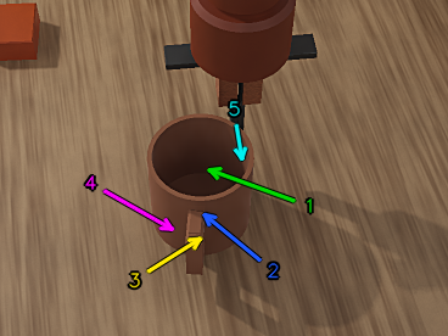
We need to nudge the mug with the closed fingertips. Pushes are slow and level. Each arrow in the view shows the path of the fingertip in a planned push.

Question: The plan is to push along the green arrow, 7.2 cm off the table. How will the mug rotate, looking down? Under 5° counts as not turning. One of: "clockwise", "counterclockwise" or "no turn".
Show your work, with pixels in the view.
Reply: The push goes from (293, 200) to (209, 170).
In the view, it goes mostly left.
The center of mass is at (200, 196). Projected to the push's height, it's at (199, 167).
The push's line passes through the center of mass.
Pushing left, through the center of mass, slides it with almost no turn.
Answer: no turn
